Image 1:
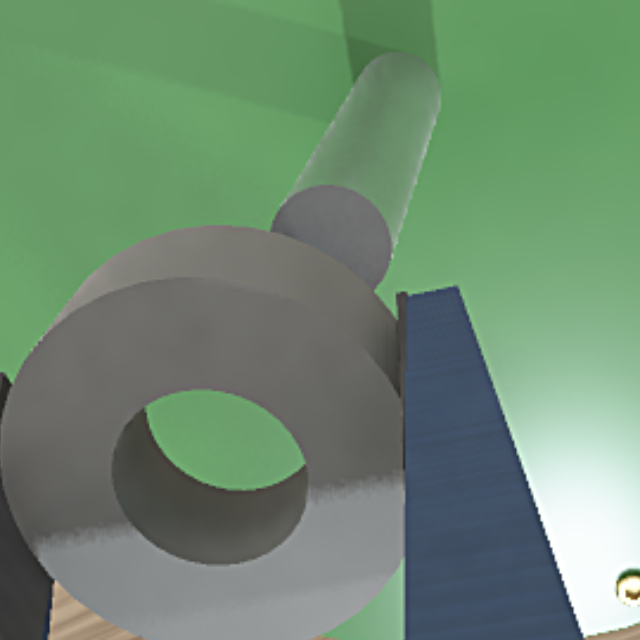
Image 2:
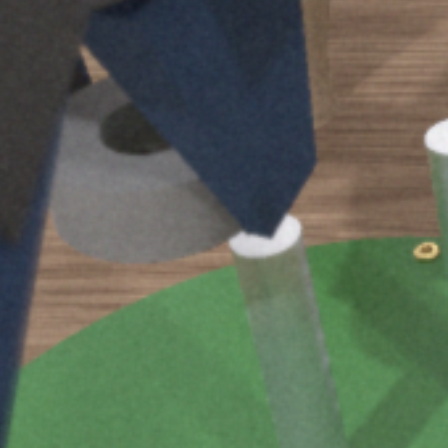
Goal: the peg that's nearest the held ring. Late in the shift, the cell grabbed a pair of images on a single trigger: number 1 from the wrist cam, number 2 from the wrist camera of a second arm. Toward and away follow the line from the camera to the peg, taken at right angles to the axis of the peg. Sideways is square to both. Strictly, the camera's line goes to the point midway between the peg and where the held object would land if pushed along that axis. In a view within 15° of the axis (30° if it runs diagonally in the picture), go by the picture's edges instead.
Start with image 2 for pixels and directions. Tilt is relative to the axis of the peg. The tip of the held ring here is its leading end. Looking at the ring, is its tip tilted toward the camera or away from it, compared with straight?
away
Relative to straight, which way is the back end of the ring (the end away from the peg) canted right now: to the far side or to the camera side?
Camera side
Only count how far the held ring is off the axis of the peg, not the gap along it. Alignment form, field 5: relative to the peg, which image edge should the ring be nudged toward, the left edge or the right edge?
Right edge
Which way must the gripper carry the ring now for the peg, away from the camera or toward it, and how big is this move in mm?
Away from the camera, 0.7 mm.
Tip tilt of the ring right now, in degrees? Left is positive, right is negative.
+2.7°
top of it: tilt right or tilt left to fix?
left
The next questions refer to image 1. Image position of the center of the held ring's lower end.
(234, 411)
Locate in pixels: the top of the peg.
(330, 246)
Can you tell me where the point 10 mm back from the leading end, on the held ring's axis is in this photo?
(216, 462)
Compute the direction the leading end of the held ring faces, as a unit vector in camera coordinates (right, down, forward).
[0.05, -0.50, 0.87]
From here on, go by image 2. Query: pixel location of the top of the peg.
(265, 235)
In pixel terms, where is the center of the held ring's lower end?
(167, 194)
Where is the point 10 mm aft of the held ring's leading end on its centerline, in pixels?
(156, 142)
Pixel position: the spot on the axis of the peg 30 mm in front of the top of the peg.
(229, 80)
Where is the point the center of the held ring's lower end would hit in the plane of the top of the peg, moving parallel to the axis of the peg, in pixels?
(184, 259)
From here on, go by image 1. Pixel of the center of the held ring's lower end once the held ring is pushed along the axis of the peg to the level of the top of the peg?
(262, 354)
